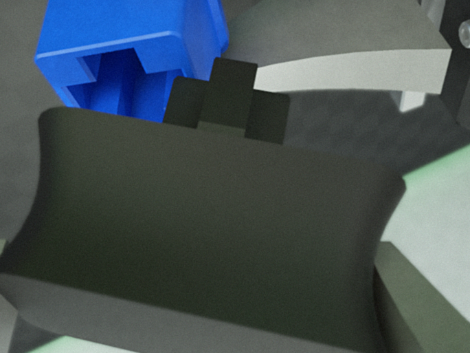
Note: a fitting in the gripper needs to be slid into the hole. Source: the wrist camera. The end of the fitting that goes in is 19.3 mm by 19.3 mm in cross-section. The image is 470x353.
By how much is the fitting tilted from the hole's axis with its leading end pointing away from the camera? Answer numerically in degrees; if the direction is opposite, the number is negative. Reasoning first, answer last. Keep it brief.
If it were straight, the fitting would be seen about 51° from end-on
It's seen about 53° from end-on
Its rear end leans 53 - 51 = 2° farther from the camera, so its leading end points closer to the camera
So: -2
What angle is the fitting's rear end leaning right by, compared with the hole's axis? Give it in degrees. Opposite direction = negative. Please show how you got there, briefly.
Leading end at [230, 97]
30 mm back along its center line: [194, 260]
If it were straight, that would be at [220, 261]
The difference has a component of 25.7 px left
At about 6.74 px/mm, that's 25.7 / 6.74 = 3.8 mm
Its rear end leans asin(3.8 / 30) = 7° that way, so its leading end points right
So: -7
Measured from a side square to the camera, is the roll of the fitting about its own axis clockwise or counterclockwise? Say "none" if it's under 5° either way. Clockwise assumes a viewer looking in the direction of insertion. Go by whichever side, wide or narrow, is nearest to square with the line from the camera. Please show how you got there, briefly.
Across its leading end, its midline runs from [177, 87] to [284, 106]
Square to the camera, that would run from [177, 86] to [284, 107]
So it's rolled about 2° counterclockwise
So: none
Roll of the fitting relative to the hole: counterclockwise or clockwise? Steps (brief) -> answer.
Across its leading end, its midline runs from [177, 87] to [284, 106]
Matched to the hole, that would run from [179, 98] to [285, 96]
So it's rolled about 17° clockwise
So: clockwise
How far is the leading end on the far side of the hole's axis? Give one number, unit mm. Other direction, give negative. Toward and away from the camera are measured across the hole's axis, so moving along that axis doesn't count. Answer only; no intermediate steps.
-6.3
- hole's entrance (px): [130, 97]
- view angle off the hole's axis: 52°
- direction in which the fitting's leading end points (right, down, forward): [0.23, -0.91, 0.35]
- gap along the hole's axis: 2.7 mm
